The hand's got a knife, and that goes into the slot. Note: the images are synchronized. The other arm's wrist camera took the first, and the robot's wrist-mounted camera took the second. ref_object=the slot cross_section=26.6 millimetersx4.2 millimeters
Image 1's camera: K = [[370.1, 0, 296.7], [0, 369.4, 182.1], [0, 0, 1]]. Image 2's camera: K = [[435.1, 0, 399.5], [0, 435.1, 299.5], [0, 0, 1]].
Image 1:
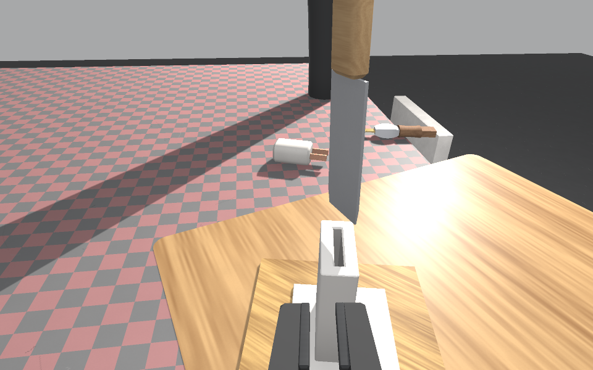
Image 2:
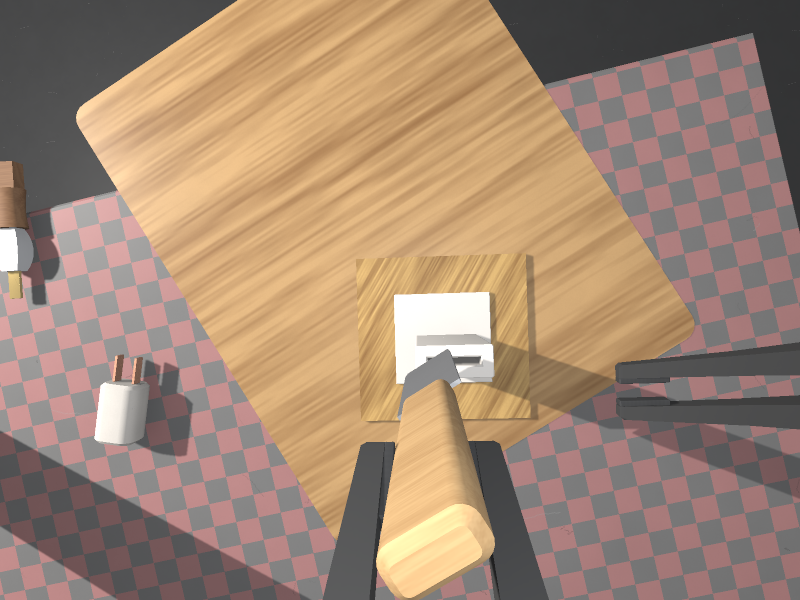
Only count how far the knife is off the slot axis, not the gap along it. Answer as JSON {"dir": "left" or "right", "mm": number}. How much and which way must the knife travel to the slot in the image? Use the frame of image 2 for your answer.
{"dir": "right", "mm": 13.5}
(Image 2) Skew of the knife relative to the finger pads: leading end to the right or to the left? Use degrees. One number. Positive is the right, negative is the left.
0
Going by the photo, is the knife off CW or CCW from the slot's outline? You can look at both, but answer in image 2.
It's off 31° CCW.
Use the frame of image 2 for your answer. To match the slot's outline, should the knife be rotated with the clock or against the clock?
with
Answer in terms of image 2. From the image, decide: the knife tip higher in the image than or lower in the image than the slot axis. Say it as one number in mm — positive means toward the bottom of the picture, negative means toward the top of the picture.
-1.2
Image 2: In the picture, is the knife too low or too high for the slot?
It's too high in the picture.
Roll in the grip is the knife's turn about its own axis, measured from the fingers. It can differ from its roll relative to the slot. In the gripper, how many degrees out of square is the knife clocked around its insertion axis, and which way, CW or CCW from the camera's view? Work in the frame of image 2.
31° CCW
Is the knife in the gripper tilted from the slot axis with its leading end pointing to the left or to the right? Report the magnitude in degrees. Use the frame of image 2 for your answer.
Right, 1°
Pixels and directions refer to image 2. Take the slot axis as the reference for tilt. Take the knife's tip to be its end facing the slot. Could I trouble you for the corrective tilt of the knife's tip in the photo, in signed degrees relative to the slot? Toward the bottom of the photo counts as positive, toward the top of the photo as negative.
+2°
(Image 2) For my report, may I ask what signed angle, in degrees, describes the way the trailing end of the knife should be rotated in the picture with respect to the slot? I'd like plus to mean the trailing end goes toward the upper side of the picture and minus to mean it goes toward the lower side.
+2°
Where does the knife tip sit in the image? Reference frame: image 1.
[342, 212]
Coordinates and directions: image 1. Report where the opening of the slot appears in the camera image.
[338, 245]
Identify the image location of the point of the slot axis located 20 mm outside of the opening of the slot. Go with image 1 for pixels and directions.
[341, 210]
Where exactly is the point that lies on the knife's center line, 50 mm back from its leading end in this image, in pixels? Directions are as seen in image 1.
[347, 114]
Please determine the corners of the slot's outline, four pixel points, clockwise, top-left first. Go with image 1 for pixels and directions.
[333, 227], [341, 228], [344, 265], [334, 265]
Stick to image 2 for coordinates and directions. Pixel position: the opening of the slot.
[454, 361]
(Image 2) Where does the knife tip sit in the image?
[427, 361]
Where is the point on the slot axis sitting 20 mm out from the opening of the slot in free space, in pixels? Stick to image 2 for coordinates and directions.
[458, 368]
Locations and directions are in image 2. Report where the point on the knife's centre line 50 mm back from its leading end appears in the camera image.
[428, 387]
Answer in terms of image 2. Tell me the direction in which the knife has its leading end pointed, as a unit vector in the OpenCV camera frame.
[0.06, -0.04, 1.00]
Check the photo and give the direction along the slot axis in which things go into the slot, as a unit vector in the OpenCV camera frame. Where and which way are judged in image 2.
[0.04, 0.00, 1.00]
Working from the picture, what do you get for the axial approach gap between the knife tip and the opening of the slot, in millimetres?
9.3 mm
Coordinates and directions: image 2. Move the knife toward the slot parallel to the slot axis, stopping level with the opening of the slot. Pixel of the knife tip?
[427, 359]
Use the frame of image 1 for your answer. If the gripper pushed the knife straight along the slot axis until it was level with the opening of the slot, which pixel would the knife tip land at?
[340, 227]
